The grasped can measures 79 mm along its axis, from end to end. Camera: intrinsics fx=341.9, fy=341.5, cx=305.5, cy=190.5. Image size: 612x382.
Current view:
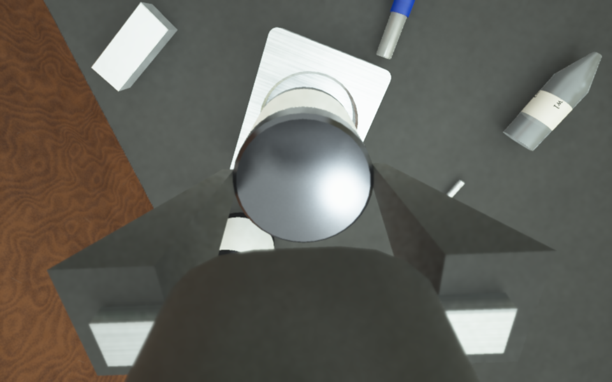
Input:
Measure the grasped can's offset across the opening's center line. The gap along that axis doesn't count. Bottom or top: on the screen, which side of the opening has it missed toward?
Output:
bottom
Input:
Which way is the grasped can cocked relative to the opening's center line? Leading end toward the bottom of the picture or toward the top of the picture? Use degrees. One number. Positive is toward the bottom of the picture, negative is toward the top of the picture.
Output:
0
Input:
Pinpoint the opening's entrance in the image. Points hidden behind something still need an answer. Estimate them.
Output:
x=308, y=123
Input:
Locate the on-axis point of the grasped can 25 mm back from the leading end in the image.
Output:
x=304, y=148
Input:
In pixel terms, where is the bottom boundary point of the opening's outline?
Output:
x=308, y=166
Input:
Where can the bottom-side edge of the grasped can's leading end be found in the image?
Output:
x=304, y=178
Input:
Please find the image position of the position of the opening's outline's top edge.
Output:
x=309, y=74
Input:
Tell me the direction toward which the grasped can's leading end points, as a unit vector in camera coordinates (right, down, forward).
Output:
[0.00, -0.42, 0.91]
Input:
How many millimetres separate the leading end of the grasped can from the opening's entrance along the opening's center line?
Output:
Can't tell exactly when looking along the axis: about 12 to 38 mm. A look from the side would settle it.
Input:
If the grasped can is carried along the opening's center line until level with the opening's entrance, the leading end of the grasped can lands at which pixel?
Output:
x=304, y=127
